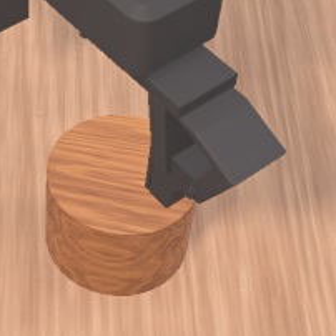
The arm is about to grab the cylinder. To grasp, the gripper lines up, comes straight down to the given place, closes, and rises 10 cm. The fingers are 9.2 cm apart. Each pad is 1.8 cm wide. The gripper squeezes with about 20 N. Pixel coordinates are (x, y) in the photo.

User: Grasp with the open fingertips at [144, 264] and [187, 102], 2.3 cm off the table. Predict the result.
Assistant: A finger hits the cylinder on the way in.
